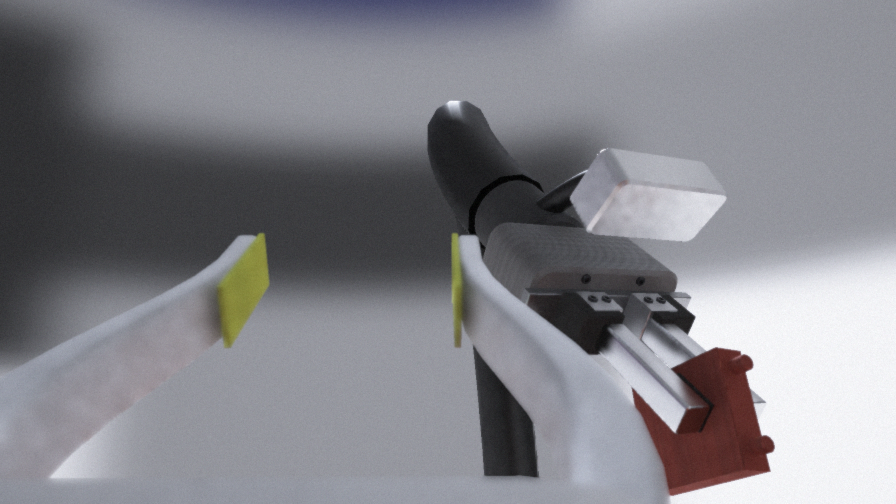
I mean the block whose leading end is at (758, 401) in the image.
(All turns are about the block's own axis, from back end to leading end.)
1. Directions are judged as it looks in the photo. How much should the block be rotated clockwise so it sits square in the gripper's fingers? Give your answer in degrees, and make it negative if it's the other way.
-8

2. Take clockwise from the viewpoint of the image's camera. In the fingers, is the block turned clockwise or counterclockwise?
Clockwise

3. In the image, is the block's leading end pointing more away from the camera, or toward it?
Toward

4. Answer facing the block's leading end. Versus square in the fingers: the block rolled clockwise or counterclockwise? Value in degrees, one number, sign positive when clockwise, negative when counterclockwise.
8

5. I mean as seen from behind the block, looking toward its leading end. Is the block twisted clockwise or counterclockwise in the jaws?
Counterclockwise
